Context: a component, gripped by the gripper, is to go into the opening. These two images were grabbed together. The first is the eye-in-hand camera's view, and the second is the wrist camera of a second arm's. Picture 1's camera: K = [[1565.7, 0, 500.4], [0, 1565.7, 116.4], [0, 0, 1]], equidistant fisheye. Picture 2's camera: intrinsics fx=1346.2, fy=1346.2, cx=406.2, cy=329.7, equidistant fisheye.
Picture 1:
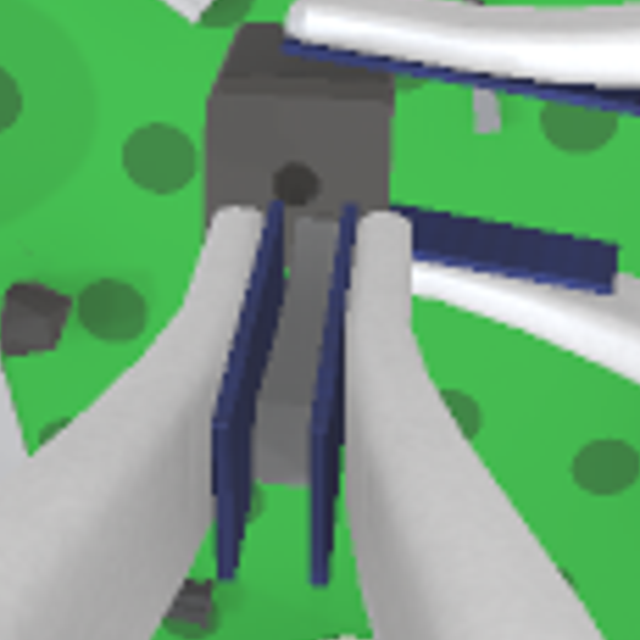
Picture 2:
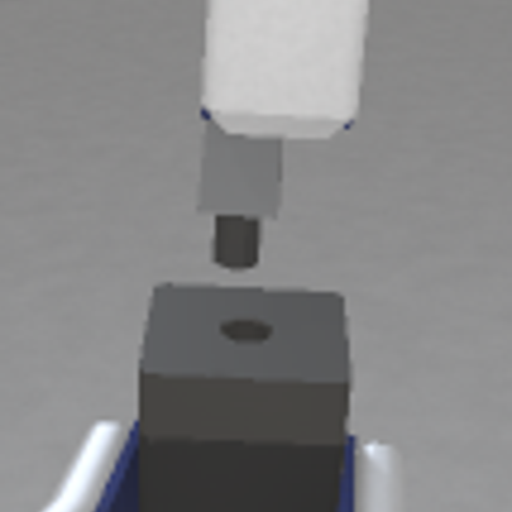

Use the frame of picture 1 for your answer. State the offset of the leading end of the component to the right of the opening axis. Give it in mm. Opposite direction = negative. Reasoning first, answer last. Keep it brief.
Leading end at (324, 232), opening at (296, 185)
Gap along the axis ≈ 7.4 mm
Pushed straight in, it lands at (329, 199)
Its miss has a component of 34.8 px to the right
Scale that way ≈ 11.22 px/mm
Offset = 34.8 / 11.22 = 3.1 mm
Final answer: 3.1
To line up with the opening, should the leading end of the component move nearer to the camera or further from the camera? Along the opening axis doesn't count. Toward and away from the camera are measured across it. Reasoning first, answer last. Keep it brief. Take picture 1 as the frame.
Picture 1: leading end at (324, 232), opening at (296, 185)
Picture 2: leading end at (235, 261), opening at (247, 330)
Let g be the gap along the axis, d the offset away from picture 1's camera, and s the offset to the right in picture 1
s ≈ 3.1 mm
In picture 1 it looks 3.4 mm out along the axis: 0.37 g + 0.93 d - 0.03 s = 3.4
In picture 2 it looks 5.3 mm out along the axis: 0.89 g + 0.06 d - 0.44 s = 5.3
Solving: g = 7.4 mm, d = 0.8 mm
Final answer: nearer
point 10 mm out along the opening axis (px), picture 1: (287, 229)
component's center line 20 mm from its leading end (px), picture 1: (306, 336)
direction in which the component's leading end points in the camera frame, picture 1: [-0.04, -0.31, 0.95]
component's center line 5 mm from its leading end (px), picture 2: (239, 200)
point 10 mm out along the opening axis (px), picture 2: (253, 216)
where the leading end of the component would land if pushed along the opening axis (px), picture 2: (231, 346)
